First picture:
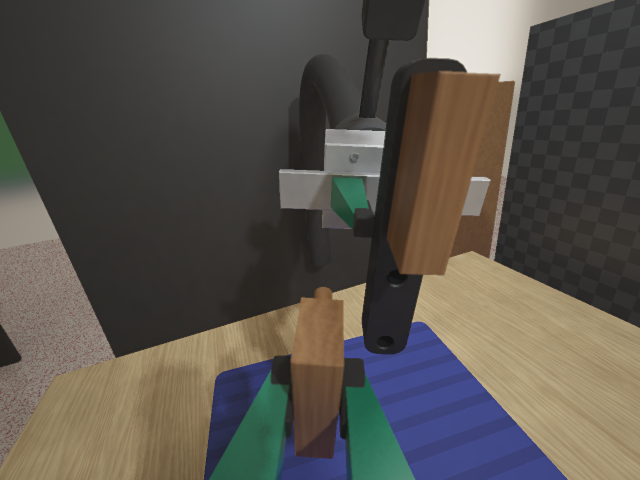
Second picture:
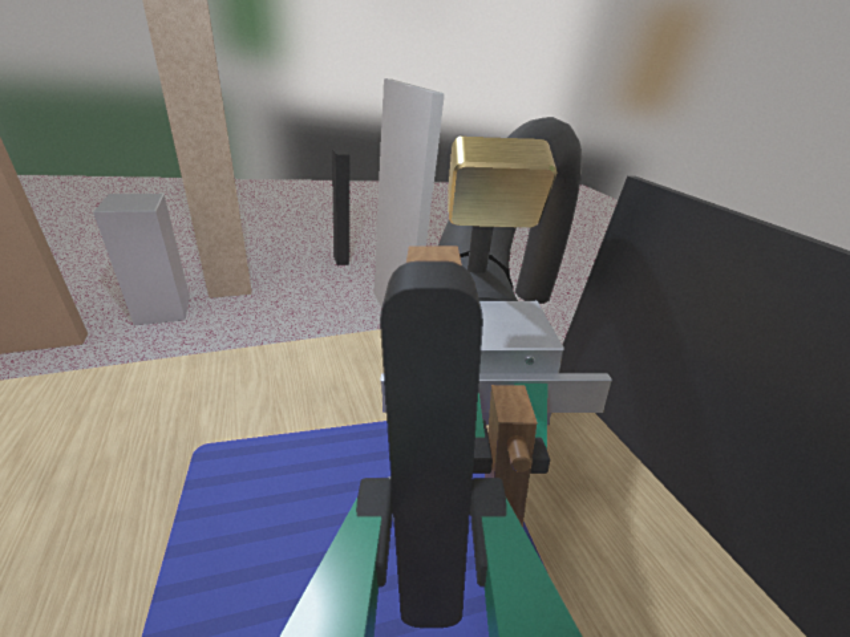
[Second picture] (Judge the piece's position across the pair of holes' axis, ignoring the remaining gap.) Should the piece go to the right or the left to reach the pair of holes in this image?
The left
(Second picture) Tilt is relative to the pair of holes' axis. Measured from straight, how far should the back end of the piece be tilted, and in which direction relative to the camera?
4°, toward the camera
